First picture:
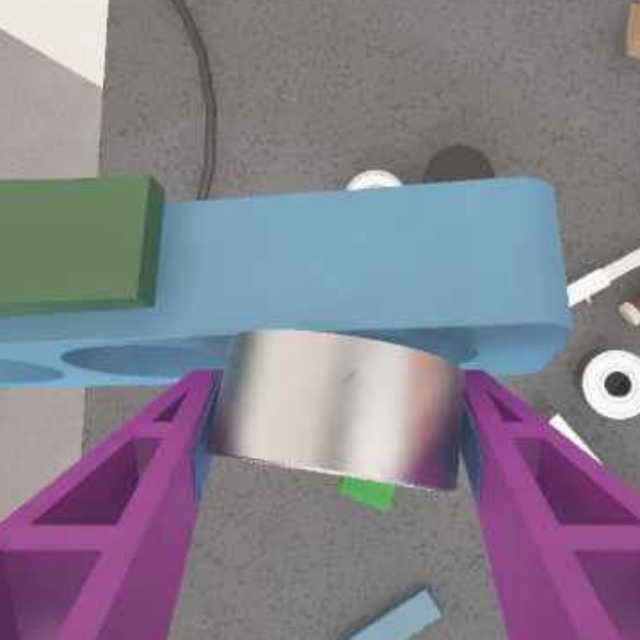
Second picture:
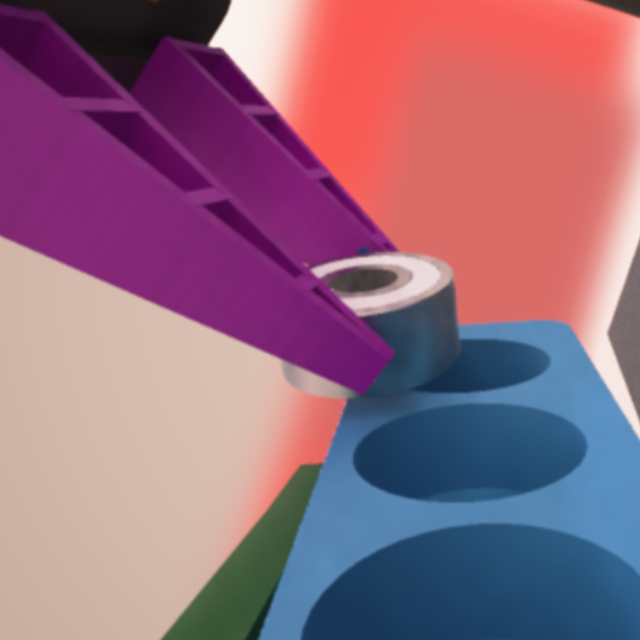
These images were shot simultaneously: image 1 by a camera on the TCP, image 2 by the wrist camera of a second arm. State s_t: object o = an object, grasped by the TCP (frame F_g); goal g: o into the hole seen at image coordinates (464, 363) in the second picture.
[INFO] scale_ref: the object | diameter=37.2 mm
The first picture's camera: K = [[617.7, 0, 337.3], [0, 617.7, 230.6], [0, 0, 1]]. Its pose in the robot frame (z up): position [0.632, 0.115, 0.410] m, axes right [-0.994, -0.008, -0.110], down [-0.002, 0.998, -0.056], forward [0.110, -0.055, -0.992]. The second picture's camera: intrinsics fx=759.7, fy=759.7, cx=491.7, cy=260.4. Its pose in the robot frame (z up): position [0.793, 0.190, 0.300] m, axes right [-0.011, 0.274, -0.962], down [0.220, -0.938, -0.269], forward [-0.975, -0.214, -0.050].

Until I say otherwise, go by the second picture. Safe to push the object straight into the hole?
No. Swing the object's back end 8.2° further from the camera, pivoting on its leading end. Shift the object 19.4 mm to the right and 1.8 mm further from the camera. Then guide it straight in.
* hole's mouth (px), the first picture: (377, 357)
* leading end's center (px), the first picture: (346, 360)
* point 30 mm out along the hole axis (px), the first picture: (381, 533)
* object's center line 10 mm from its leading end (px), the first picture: (336, 425)
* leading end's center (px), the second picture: (372, 355)
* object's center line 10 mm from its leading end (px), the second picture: (367, 311)
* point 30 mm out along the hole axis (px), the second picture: (457, 226)
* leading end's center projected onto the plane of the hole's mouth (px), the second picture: (373, 372)
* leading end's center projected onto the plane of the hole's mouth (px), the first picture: (346, 336)
